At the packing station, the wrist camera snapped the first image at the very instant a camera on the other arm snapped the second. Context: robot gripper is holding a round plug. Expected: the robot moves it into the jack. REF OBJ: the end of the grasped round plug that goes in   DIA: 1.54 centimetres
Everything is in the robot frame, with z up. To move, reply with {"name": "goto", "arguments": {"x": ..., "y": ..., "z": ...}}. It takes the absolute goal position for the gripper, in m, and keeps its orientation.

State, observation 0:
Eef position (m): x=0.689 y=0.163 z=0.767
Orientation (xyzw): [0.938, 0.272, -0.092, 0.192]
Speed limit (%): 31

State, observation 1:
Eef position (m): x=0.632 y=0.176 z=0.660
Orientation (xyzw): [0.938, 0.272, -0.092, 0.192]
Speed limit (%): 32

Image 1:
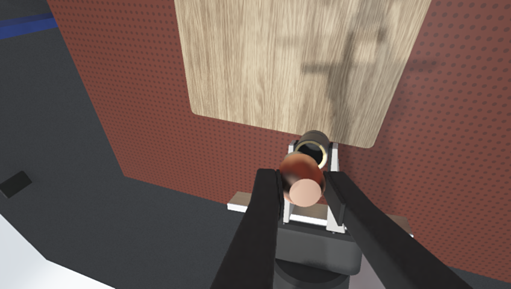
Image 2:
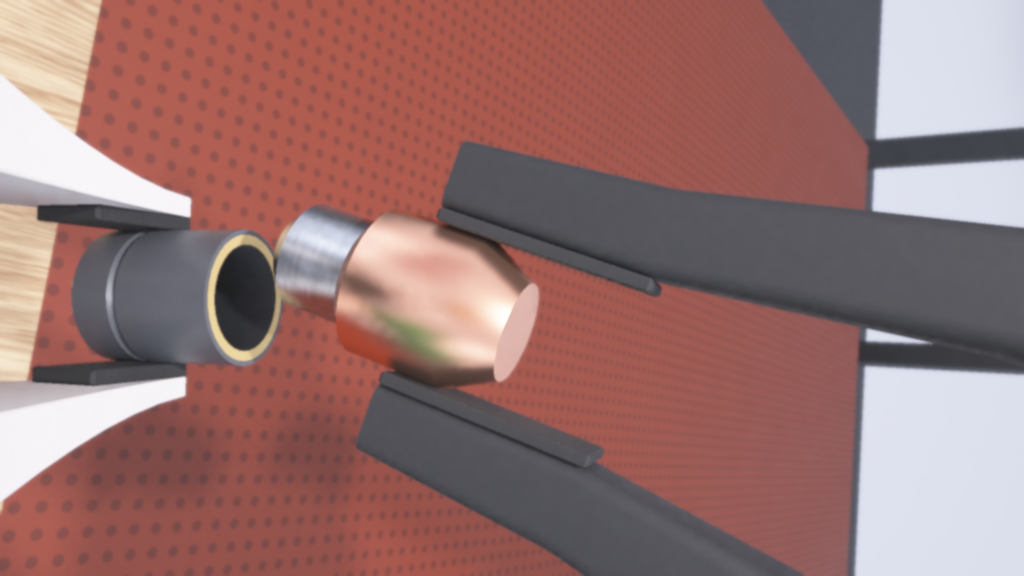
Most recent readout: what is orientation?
[0.938, 0.272, -0.092, 0.192]

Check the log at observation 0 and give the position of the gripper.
x=0.689 y=0.163 z=0.767

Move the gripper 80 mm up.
{"name": "goto", "arguments": {"x": 0.632, "y": 0.176, "z": 0.740}}
